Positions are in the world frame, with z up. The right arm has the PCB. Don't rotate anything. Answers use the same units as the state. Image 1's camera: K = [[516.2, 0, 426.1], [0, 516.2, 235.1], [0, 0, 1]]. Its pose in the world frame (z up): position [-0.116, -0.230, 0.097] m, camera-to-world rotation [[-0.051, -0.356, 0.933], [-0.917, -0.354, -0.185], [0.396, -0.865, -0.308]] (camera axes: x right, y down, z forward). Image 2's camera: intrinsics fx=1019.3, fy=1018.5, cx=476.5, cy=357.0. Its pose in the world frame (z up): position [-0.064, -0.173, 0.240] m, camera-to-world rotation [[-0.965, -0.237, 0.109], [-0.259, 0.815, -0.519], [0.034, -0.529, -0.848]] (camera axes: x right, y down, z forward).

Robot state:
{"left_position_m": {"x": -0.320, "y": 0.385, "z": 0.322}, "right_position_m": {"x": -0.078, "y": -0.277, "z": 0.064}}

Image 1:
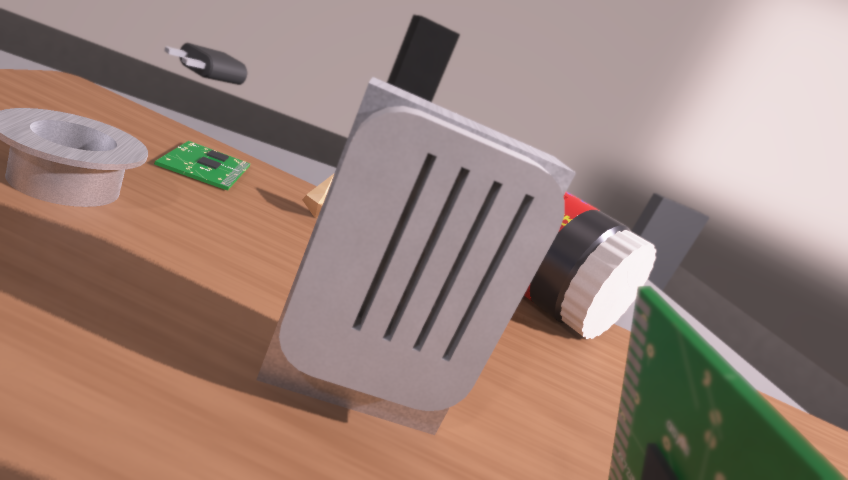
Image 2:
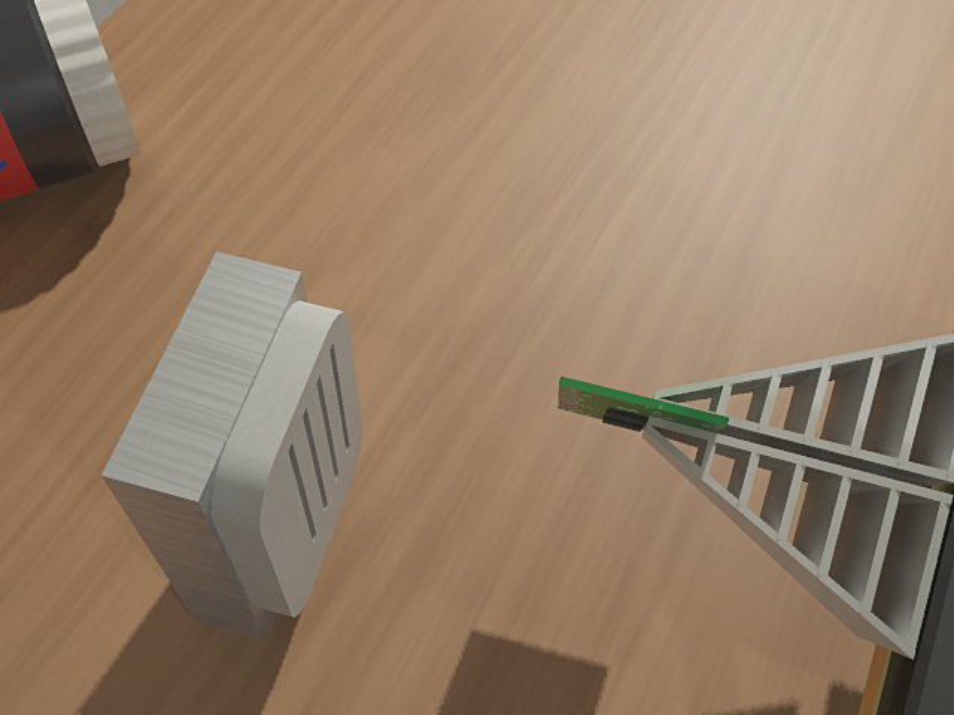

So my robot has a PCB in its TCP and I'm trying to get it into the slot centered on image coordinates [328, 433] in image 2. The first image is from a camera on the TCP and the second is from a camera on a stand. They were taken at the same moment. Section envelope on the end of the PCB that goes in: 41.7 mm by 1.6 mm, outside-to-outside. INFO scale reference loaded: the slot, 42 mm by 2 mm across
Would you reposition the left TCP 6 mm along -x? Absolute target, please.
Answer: {"x": -0.326, "y": 0.385, "z": 0.322}
